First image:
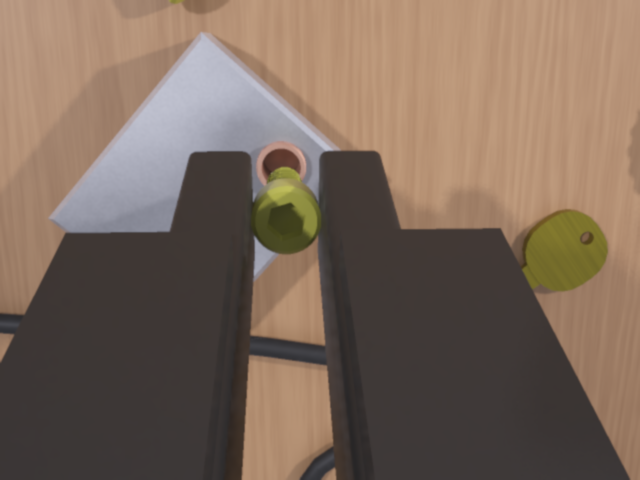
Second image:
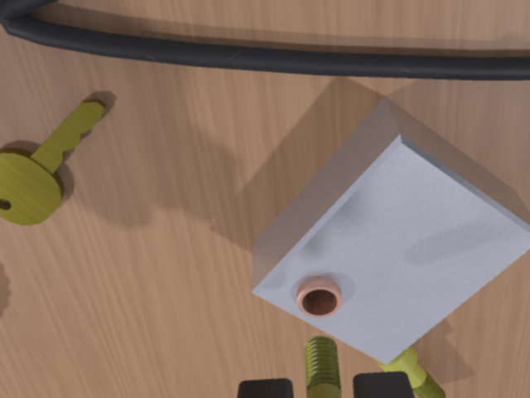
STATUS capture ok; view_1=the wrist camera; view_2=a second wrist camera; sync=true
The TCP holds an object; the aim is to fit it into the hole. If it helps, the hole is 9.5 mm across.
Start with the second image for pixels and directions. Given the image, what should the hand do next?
Shift the object 0.8 mm to the right and 1.0 mm away from the viewer. Then slide it straight in.
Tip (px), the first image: [284, 185]
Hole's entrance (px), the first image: [281, 167]
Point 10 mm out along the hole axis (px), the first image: [281, 175]
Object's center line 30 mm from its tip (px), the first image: [286, 218]
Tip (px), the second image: [320, 346]
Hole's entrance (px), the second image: [319, 302]
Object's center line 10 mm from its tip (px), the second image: [323, 379]
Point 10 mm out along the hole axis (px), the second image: [322, 330]
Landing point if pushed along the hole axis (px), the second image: [316, 300]
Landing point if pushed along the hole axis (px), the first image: [284, 171]

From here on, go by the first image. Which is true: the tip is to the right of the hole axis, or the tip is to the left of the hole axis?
Right

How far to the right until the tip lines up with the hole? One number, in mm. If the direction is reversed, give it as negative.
-0.8
